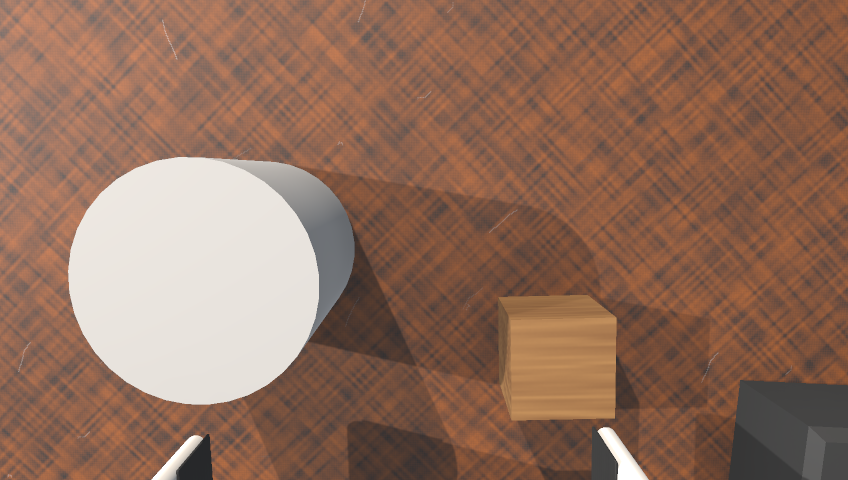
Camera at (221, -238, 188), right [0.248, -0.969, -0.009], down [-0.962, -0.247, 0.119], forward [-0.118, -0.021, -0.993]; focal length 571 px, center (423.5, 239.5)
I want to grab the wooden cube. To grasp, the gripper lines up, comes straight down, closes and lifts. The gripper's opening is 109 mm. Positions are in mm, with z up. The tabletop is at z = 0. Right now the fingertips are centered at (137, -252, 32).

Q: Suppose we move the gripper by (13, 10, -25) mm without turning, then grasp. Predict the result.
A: A finger hits the wooden cube on the way in.

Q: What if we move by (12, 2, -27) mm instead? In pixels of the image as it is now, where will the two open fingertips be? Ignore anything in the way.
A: (244, 394) and (571, 387)
